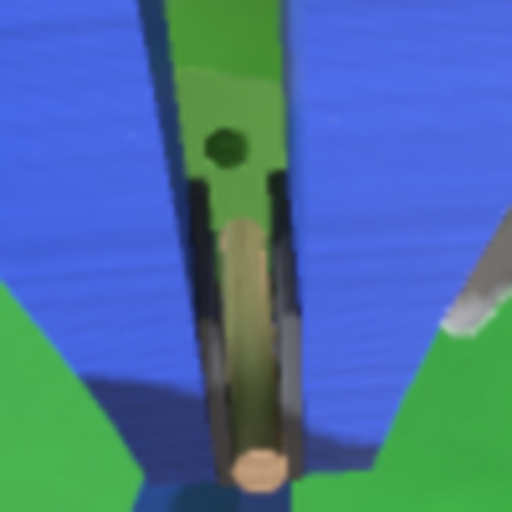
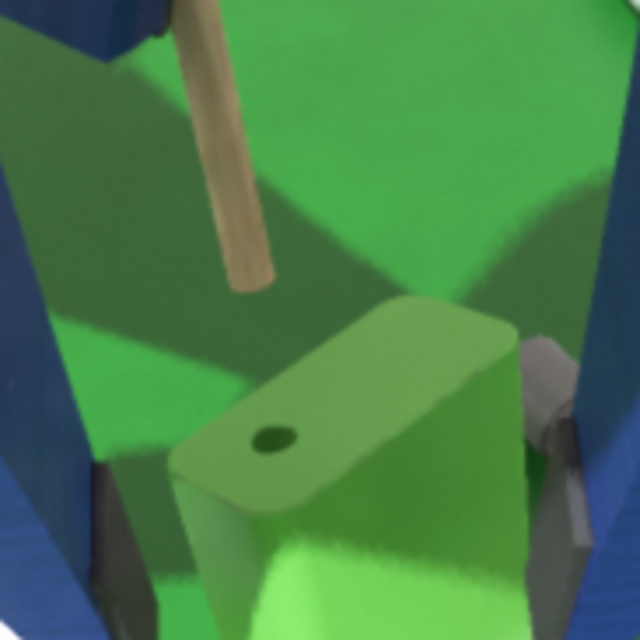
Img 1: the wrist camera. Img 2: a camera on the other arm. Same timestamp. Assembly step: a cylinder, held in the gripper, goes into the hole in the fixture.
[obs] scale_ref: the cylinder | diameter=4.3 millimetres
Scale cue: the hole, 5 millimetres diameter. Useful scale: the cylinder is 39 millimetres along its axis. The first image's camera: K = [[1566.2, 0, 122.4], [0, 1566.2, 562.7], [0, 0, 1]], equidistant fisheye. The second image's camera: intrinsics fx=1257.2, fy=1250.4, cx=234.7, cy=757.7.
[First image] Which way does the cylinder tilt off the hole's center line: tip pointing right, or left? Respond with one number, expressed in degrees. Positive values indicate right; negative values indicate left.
0

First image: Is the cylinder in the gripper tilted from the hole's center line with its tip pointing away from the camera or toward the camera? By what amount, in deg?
0 degrees

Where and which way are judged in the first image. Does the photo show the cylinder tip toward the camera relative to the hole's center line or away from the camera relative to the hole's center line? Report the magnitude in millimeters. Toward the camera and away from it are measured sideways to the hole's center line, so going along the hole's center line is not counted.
away, 1.1 mm
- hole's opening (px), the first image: (227, 149)
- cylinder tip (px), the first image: (241, 236)
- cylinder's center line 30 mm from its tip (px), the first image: (255, 408)
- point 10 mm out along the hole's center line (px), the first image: (230, 191)
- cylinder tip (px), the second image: (252, 280)
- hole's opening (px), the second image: (273, 438)
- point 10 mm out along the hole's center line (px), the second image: (255, 356)
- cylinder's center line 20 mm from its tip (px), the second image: (204, 63)
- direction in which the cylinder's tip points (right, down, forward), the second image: [0.21, 0.65, 0.73]
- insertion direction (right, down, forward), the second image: [0.21, 0.65, 0.73]
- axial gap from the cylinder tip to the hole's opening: 18.0 mm
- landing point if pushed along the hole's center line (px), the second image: (285, 435)
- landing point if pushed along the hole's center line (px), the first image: (235, 157)
